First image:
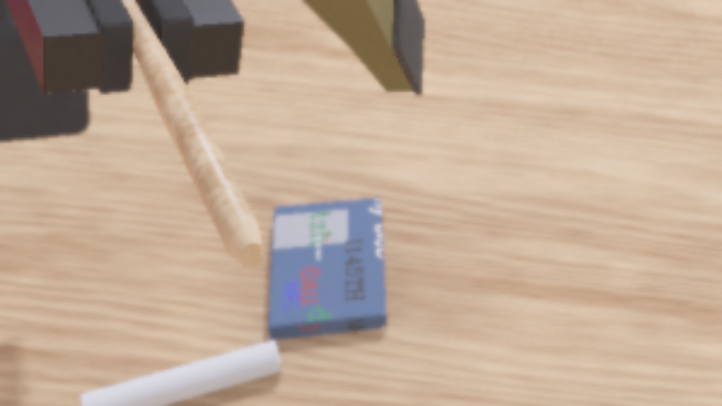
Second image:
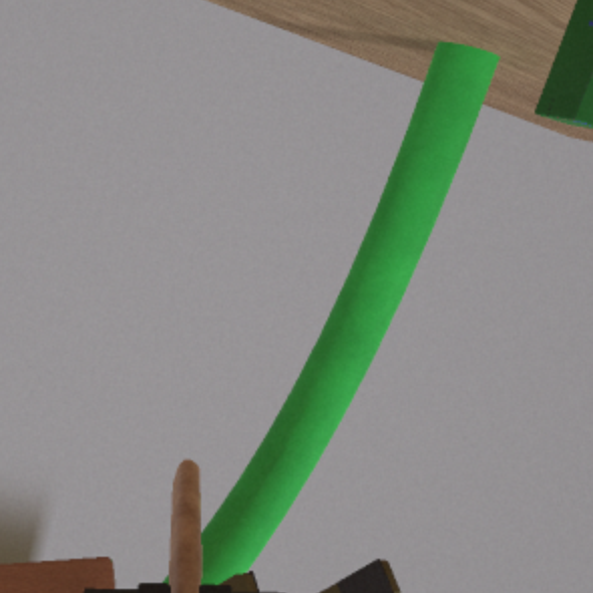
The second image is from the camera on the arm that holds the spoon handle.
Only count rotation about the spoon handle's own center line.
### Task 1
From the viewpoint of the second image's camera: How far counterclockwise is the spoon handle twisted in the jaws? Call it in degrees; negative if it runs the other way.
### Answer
-15
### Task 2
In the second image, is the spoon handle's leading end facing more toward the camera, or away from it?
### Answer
Away
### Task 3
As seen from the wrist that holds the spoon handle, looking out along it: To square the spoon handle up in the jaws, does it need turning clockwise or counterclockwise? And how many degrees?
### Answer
15° counterclockwise
